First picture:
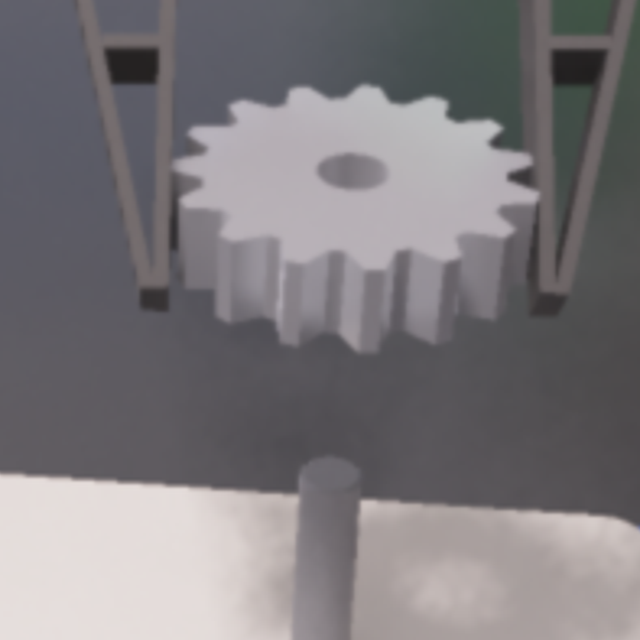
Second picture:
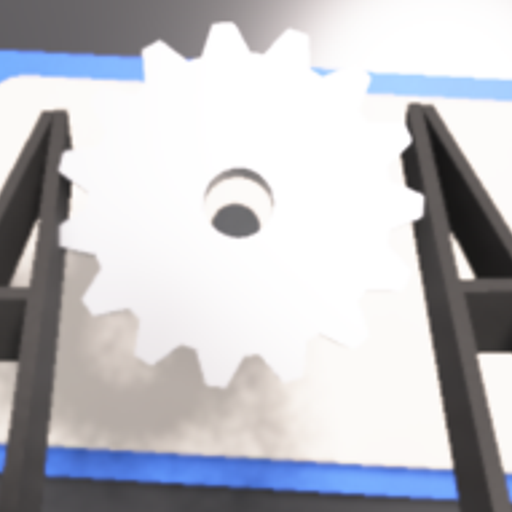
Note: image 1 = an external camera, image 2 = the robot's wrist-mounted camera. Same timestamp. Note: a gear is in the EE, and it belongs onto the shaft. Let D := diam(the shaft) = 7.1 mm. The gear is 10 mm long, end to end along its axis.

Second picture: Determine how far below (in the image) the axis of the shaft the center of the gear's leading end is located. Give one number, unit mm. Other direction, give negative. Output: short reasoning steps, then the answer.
Lower end at (237, 212), shaft at (235, 228)
Gap along the axis ≈ 29.3 mm
Pushed straight on, it lands at (233, 232)
Its miss has a component of 3.9 px down in the image
Scale that way ≈ 7.34 px/mm
Offset = 3.9 / 7.34 = 0.5 mm
=> +0.5

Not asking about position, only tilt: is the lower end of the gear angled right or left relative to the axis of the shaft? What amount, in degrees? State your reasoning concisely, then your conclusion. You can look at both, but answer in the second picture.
Lower end at (237, 212)
10 mm back along its center line: (238, 202)
If it were straight, that would be at (239, 203)
The difference has a component of 0.9 px left
At about 9.77 px/mm, that's 0.9 / 9.77 = 0.1 mm
Its rear end leans asin(0.1 / 10) = 1° that way, so its lower end points right
=> 1° right

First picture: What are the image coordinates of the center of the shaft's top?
(331, 473)

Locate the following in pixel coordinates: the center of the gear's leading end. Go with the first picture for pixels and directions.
(347, 251)

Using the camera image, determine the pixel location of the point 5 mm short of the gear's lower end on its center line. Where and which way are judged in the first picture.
(350, 211)

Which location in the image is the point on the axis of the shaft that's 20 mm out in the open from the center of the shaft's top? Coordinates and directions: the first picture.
(340, 326)

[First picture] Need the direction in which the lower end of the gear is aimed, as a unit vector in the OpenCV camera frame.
[0.04, 0.81, 0.58]

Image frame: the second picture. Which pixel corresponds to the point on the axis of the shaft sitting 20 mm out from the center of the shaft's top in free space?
(238, 214)

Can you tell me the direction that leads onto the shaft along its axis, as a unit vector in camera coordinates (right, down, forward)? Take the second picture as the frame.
[0.01, 0.11, 0.99]

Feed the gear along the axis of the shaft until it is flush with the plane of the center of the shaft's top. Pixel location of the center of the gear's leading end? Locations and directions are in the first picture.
(332, 470)
